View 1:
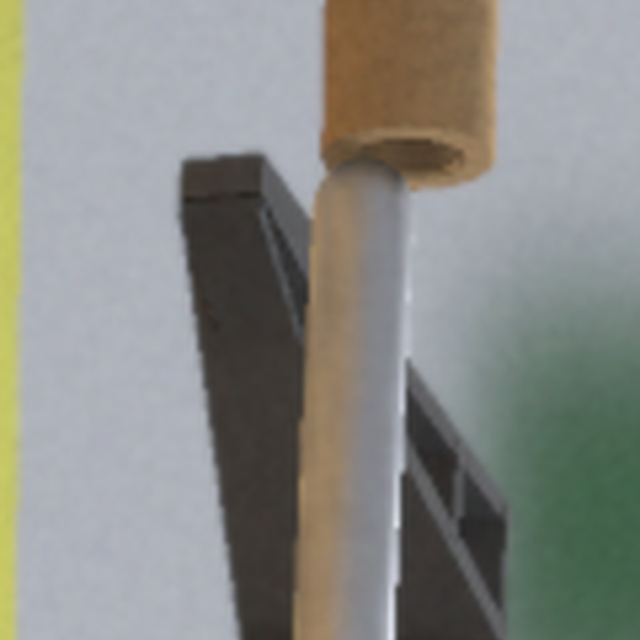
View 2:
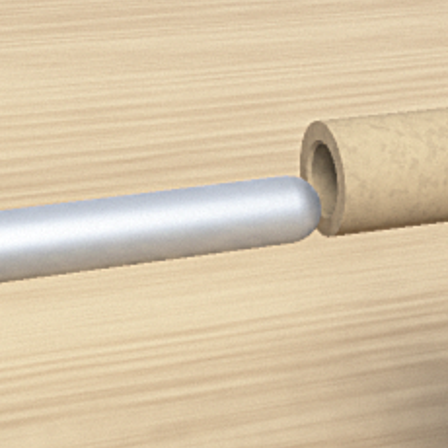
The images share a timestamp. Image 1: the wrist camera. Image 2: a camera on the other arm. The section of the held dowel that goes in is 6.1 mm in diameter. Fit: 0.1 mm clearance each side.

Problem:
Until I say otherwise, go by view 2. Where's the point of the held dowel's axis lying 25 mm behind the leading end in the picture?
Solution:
(42, 241)

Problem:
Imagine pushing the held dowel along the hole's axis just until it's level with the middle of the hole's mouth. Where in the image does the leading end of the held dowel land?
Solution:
(320, 205)

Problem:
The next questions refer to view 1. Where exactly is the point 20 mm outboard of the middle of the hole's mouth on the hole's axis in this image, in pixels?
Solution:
(399, 498)

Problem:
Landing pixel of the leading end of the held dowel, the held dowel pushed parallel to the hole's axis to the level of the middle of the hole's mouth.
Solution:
(365, 158)

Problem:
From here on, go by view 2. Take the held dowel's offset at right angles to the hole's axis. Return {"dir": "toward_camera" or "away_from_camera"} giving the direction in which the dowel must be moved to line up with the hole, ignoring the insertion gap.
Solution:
{"dir": "toward_camera"}

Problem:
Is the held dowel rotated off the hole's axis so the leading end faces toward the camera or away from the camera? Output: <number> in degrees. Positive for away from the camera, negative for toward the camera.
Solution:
-2

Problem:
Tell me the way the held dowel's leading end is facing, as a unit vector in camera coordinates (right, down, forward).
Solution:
[0.94, -0.12, 0.33]

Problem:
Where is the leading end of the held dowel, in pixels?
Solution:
(318, 205)

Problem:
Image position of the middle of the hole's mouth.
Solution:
(322, 179)

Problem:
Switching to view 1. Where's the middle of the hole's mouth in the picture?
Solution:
(407, 160)

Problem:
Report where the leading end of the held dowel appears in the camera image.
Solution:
(365, 161)

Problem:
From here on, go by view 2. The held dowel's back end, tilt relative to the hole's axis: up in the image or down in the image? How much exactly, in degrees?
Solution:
down, 1 degree

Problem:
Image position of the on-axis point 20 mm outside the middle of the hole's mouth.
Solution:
(104, 203)

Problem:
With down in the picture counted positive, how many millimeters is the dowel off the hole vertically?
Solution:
2 mm

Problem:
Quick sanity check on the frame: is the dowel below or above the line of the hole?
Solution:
Below

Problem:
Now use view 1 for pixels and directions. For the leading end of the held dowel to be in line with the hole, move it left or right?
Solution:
right
